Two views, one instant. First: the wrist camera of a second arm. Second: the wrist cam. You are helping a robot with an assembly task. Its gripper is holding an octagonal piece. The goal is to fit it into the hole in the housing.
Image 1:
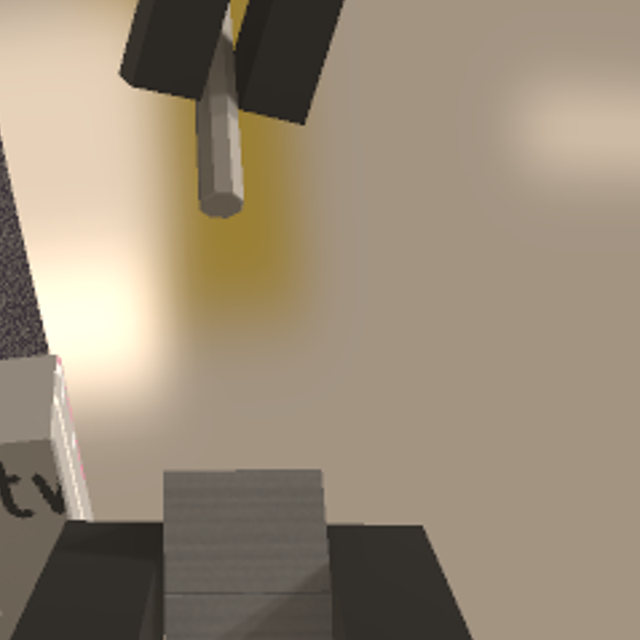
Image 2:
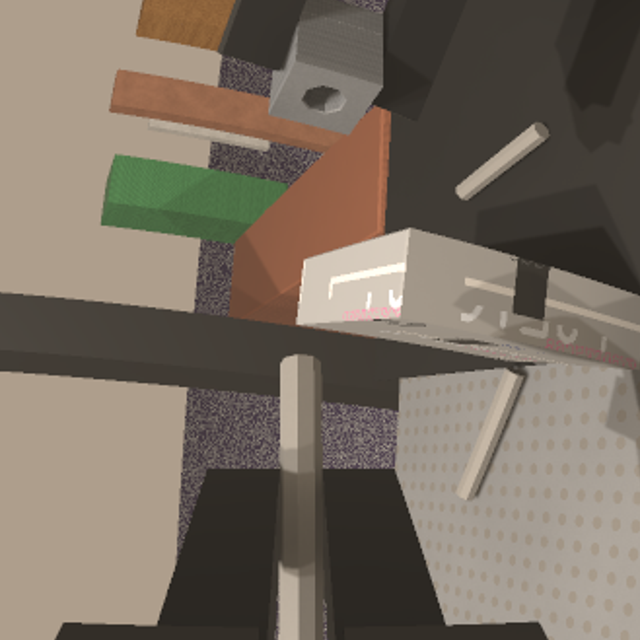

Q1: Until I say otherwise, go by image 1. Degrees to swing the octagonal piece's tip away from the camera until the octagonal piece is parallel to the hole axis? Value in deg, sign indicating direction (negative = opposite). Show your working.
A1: Tip at [221, 206]
30 mm back along its center line: [214, 82]
If it were straight, that would be at [218, 95]
The difference has a component of 13.5 px nearer to the camera
At about 3.93 px/mm, that's 13.5 / 3.93 = 3.4 mm
Its rear end leans asin(3.4 / 30) = 7° that way, so its tip points further from the camera
Answer: -7

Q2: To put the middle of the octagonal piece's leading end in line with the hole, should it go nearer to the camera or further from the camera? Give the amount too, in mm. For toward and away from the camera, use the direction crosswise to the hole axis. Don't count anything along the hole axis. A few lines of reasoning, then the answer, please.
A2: Image 1: tip at [221, 206], hole at [238, 504]
Image 2: tip at [300, 362], hole at [324, 100]
Let g be the gap along the axis, d the offset away from image 1's camera, and s the offset to the right in image 1
s ≈ -1.0 mm
In image 1 it looks 51.2 mm out along the axis: 0.9 g - 0.43 d = 51.2
In image 2 it looks 49.6 mm out along the axis: 0.75 g + 0.61 d - 0.25 s = 49.6
Solving: g = 60.2 mm, d = 6.9 mm
Answer: Nearer, 6.9 mm
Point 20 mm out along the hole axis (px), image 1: [233, 377]
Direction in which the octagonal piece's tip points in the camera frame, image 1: [0.06, 0.96, -0.28]
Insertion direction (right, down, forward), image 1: [0.04, 0.92, -0.39]
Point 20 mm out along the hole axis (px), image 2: [320, 171]
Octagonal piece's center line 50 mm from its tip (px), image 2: [301, 626]
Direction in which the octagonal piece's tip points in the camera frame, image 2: [0.00, -0.96, 0.27]
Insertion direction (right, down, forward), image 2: [0.06, -0.98, 0.17]
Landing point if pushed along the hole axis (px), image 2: [315, 118]
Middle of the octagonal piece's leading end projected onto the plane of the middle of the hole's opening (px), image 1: [232, 525]
